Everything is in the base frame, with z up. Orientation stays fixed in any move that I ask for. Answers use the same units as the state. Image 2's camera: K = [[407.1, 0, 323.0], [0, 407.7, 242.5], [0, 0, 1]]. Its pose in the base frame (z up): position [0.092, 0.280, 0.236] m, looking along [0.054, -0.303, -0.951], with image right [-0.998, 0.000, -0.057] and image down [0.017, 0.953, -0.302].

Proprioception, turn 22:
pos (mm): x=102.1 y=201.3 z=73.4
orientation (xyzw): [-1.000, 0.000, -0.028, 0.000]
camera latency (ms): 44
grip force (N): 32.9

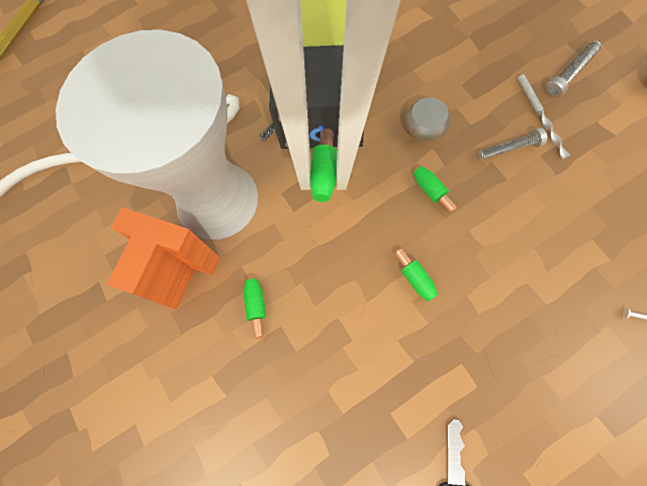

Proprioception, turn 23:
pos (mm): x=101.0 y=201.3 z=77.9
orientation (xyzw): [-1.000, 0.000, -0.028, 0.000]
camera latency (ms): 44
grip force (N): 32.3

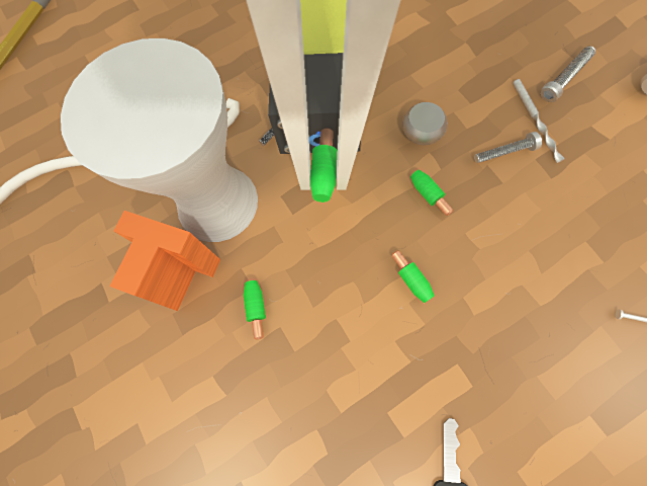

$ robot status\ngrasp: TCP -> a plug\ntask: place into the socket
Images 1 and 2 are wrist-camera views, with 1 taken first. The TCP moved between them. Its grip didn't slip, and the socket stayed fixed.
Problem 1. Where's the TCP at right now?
x=101.0 y=201.3 z=77.9
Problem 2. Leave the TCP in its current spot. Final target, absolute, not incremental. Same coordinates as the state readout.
x=101.0 y=201.3 z=77.9
